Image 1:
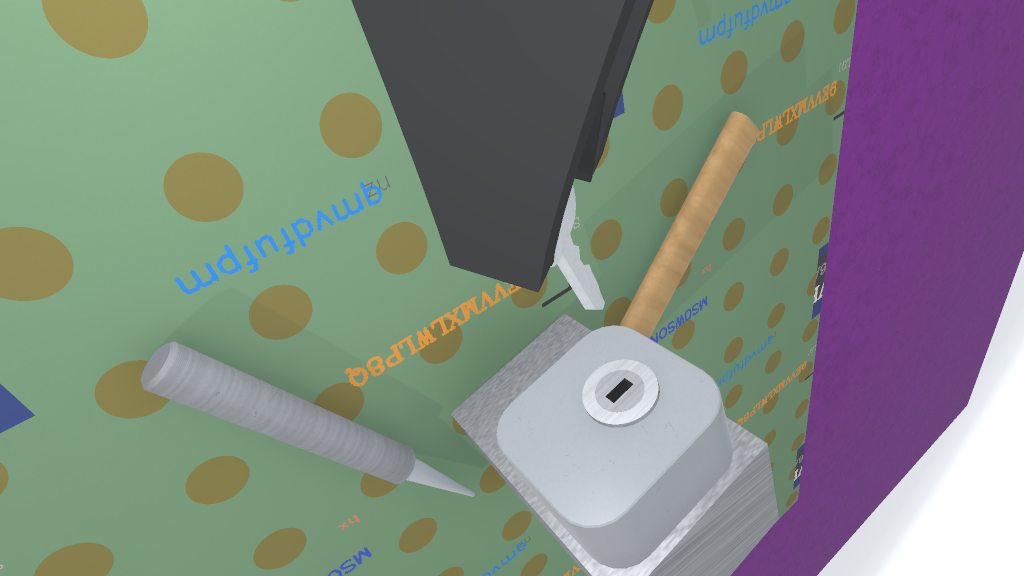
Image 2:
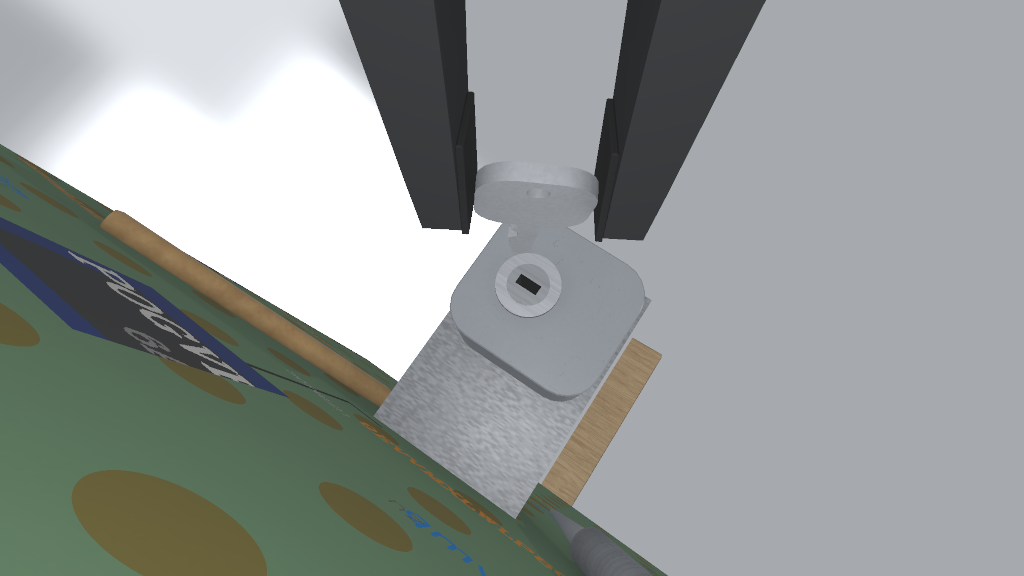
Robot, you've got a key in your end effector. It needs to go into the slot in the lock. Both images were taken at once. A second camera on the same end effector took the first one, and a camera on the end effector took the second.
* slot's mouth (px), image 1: [619, 390]
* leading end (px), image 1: [598, 306]
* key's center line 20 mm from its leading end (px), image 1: [562, 243]
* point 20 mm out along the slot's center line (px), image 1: [596, 337]
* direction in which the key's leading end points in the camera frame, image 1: [0.45, 0.61, 0.65]
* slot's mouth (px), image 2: [528, 284]
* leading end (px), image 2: [516, 247]
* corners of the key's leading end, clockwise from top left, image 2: [512, 242], [520, 242], [519, 252], [512, 251]
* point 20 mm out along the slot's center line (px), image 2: [530, 262]
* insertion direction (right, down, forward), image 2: [0.00, 0.26, 0.96]
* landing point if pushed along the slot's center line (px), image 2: [515, 278]
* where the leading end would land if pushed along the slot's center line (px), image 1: [628, 378]
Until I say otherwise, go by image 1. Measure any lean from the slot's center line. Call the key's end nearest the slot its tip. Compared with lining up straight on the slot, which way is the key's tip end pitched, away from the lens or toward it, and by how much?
Away from the lens, 3°
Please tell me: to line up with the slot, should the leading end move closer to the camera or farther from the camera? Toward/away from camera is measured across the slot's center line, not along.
closer
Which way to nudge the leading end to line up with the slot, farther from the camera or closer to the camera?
closer
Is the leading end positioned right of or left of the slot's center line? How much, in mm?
right, 3.1 mm
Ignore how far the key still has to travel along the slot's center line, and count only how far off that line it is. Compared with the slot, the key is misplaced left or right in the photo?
Right
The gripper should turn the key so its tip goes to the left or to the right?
So the tip goes to the left.
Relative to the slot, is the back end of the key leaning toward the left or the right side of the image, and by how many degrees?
Toward the left side, 6 degrees
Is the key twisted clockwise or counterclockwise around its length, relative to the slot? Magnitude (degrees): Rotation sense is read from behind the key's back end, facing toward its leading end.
counterclockwise, 30°
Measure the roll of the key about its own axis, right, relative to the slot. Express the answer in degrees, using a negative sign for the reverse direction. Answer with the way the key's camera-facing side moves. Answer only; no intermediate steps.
30
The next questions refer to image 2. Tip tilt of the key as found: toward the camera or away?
As found, the tip is tilted 3° away from the camera.
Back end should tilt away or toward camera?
away
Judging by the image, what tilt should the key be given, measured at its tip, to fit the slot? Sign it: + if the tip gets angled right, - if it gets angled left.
6°
